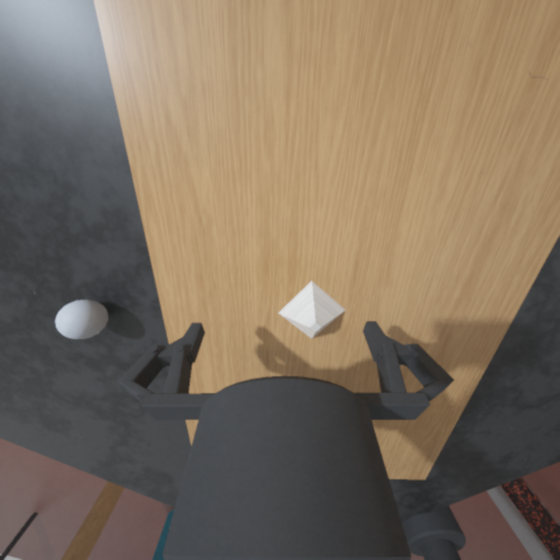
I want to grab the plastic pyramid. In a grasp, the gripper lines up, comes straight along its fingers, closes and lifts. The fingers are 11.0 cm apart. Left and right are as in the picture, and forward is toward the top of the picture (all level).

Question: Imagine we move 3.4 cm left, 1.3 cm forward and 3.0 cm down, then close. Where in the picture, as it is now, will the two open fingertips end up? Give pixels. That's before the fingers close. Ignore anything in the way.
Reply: (171, 291) and (310, 289)

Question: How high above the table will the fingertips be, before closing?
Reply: 1.0 cm

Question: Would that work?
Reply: No

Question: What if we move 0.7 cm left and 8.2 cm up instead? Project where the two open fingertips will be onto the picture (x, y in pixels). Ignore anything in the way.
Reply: (101, 472) and (429, 473)

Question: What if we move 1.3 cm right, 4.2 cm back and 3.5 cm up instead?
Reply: (215, 418) and (394, 418)

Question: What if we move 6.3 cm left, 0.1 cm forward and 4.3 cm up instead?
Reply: (51, 376) and (268, 375)
